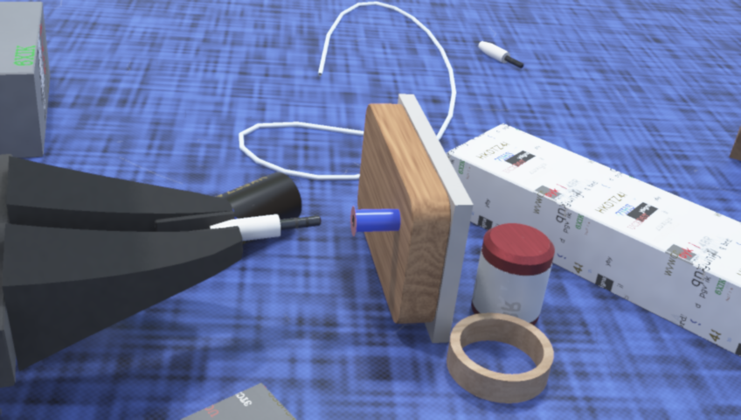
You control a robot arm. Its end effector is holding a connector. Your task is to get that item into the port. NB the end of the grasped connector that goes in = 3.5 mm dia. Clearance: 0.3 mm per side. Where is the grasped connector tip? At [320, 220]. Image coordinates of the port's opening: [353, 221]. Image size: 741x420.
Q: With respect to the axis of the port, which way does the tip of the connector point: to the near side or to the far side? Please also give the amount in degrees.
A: 5° to the far side
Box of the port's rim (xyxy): [352, 214, 354, 227]
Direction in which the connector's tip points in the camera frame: [0.95, -0.11, 0.28]
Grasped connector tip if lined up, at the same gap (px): [320, 221]
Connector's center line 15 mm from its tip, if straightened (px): [274, 221]
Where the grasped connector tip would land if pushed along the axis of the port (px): [353, 219]
